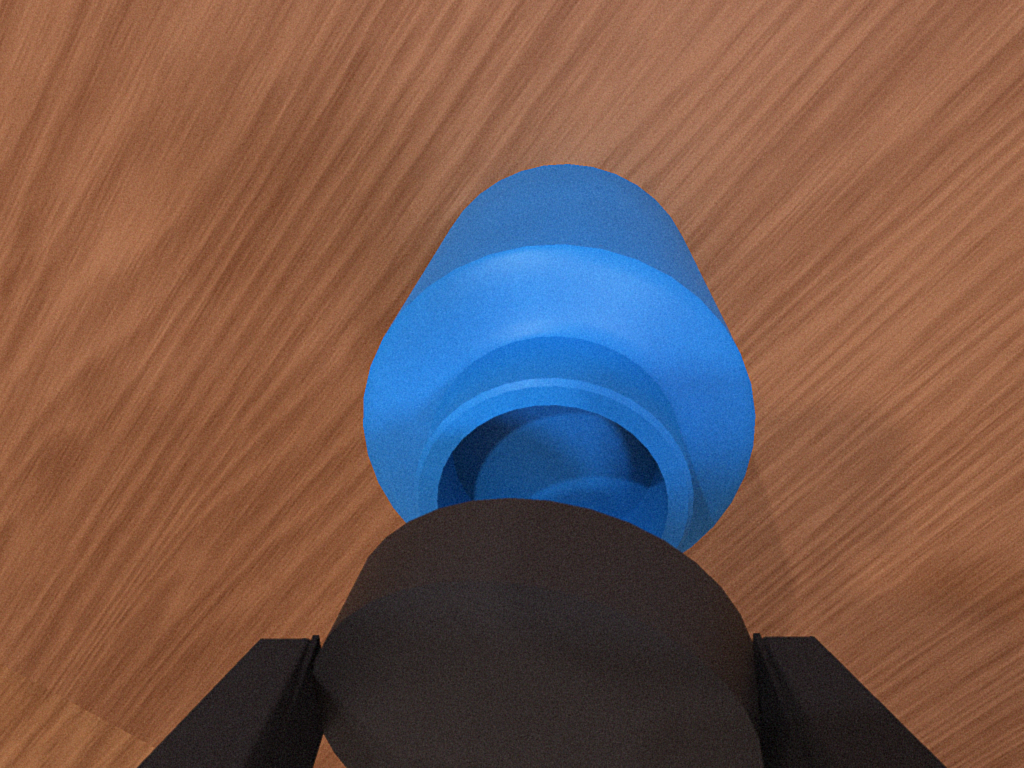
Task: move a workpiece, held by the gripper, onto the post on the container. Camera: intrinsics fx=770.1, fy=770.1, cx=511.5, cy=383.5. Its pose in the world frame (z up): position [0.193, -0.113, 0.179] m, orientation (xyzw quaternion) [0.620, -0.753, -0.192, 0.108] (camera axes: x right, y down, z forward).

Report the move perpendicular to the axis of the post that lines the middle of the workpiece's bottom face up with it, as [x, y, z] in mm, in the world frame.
[2.0, -0.4, 0.0]

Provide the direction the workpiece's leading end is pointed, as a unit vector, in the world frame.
[0.08, -0.15, -0.99]

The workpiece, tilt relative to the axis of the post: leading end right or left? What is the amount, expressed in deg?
7° right

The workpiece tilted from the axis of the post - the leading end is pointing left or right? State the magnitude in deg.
7° right

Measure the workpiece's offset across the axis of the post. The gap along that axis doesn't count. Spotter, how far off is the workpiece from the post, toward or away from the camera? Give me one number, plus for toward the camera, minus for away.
-2.0 mm

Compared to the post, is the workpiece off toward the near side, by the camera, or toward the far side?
Toward the far side, 2.0 mm.

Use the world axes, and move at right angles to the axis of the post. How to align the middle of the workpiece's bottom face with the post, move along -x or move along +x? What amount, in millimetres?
2.0 mm +x

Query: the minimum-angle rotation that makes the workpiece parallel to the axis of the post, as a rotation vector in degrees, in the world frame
[9, 5, 0]

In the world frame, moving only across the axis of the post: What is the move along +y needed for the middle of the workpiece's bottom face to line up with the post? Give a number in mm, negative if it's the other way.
-0.4

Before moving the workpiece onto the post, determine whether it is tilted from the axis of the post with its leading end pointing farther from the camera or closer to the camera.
closer

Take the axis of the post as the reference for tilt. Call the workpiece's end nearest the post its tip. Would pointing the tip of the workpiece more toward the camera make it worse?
Yes
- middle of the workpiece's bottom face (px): (544, 654)
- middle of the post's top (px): (551, 508)
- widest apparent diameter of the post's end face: 270 px
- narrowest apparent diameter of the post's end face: 225 px
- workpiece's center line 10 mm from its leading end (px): (527, 737)
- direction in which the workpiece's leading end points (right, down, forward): [0.20, -0.51, 0.83]
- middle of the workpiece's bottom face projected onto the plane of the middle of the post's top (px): (551, 520)
